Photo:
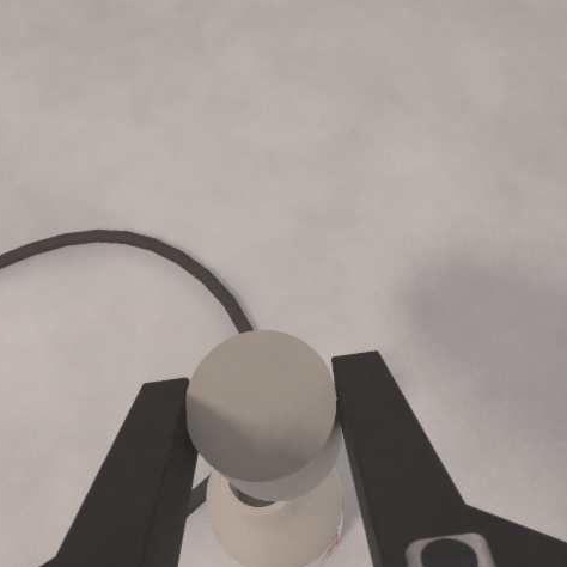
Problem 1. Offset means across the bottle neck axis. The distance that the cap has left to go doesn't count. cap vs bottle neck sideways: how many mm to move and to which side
6.9 mm, left

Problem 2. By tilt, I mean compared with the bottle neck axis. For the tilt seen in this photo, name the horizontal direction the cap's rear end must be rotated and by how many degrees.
Right, 3°

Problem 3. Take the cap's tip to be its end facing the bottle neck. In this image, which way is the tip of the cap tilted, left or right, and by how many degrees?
Right, 3 degrees
